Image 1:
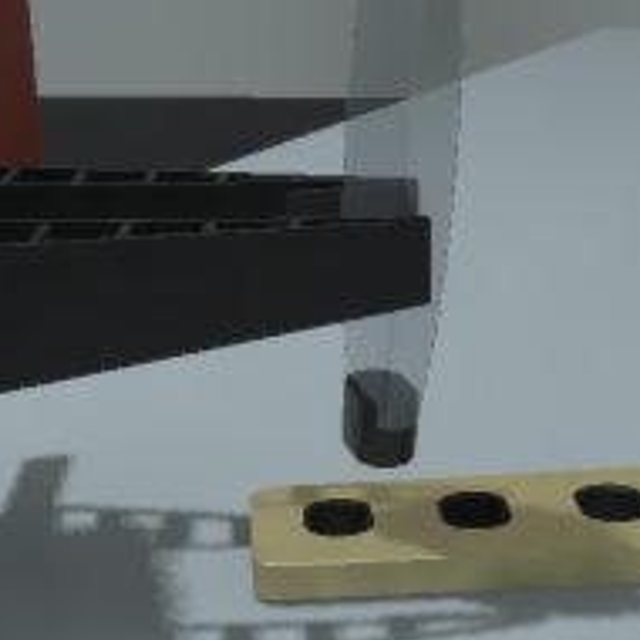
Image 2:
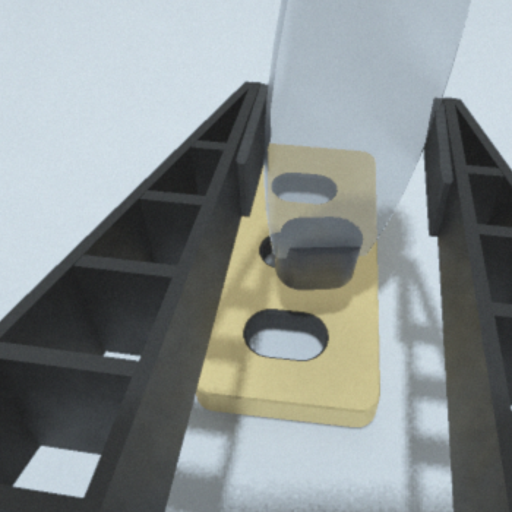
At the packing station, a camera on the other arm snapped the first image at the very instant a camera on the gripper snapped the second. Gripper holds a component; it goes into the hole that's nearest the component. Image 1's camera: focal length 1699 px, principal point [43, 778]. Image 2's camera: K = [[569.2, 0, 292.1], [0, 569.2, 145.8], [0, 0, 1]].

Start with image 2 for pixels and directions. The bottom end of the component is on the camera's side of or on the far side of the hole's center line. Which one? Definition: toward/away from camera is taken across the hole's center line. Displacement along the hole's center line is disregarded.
far side

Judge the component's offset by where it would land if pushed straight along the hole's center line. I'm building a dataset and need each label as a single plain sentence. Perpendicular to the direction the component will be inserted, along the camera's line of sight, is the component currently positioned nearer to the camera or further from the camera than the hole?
It is positioned further from the camera.

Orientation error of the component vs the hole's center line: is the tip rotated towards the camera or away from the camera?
towards

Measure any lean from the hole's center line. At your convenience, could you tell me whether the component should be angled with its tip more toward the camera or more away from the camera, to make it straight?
Away

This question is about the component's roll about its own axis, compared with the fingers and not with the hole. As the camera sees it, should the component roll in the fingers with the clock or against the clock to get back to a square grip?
with the clock

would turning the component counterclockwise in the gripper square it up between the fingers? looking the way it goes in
no

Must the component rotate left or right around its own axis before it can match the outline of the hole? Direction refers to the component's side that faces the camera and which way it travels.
left

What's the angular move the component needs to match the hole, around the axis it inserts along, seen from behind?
15 degrees clockwise
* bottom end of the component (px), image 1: [377, 448]
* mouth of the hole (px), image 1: [338, 517]
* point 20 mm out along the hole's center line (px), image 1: [336, 402]
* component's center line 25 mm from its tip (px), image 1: [388, 298]
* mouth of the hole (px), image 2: [286, 333]
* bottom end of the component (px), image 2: [313, 271]
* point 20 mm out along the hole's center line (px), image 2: [288, 272]
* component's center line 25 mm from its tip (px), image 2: [335, 176]
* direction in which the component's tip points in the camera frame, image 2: [-0.13, 0.80, 0.58]
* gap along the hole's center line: 13.3 mm
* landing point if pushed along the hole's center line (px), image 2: [310, 310]
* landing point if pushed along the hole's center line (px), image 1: [377, 525]

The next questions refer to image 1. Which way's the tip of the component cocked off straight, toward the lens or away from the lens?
Away

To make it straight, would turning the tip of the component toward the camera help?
Yes

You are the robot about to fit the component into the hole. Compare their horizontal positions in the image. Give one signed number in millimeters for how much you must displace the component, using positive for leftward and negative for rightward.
+6.5 mm

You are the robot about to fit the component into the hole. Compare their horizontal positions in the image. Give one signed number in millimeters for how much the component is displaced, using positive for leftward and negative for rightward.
-6.5 mm
